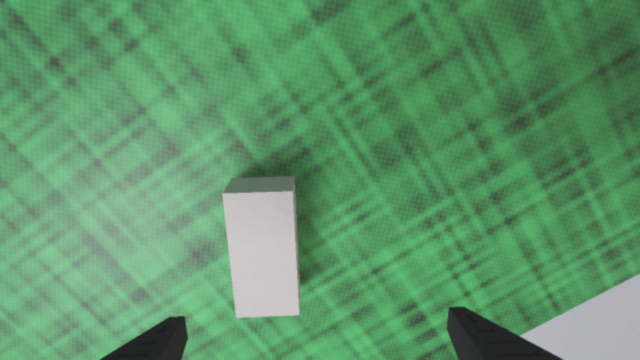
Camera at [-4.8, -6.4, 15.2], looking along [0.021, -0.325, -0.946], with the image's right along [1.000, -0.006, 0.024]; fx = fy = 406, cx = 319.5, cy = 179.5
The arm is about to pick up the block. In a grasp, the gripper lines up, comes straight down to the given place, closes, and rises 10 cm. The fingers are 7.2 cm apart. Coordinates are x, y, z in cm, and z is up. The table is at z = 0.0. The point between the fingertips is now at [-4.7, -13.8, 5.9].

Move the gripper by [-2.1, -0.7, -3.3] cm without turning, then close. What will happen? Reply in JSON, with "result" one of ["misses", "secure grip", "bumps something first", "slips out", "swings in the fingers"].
{"result": "misses"}
